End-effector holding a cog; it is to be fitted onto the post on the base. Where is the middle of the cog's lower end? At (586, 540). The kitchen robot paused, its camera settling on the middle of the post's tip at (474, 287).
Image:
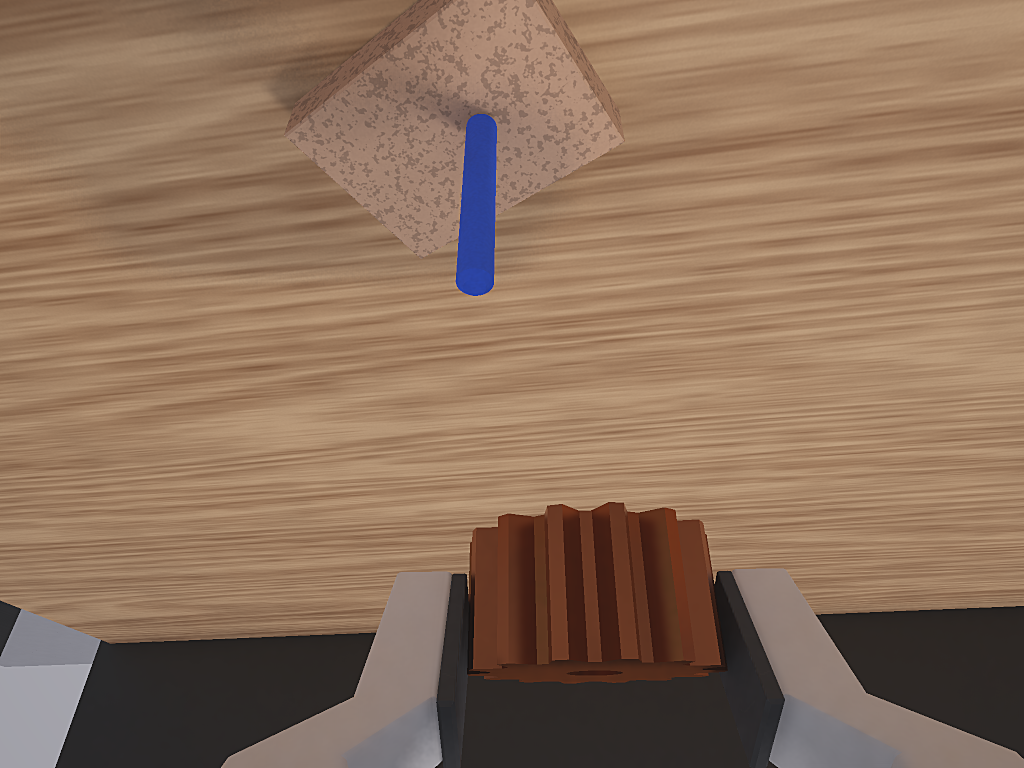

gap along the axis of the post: 52 mm
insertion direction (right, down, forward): [0.00, -0.81, 0.59]
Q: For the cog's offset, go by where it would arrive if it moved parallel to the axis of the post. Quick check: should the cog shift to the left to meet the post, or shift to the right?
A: It should shift to the left.
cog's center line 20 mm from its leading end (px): (594, 672)
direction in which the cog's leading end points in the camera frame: [0.00, -0.87, 0.49]
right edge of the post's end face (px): (486, 287)
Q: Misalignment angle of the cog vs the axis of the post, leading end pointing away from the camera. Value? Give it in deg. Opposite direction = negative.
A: -6.6
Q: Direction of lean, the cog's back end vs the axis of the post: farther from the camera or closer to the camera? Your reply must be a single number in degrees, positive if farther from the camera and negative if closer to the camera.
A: 6.6
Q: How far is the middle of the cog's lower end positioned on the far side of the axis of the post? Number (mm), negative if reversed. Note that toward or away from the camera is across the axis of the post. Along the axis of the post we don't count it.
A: 7
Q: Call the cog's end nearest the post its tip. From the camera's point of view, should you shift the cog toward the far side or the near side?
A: The near side
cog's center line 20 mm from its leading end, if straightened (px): (596, 669)
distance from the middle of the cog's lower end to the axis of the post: 21 mm
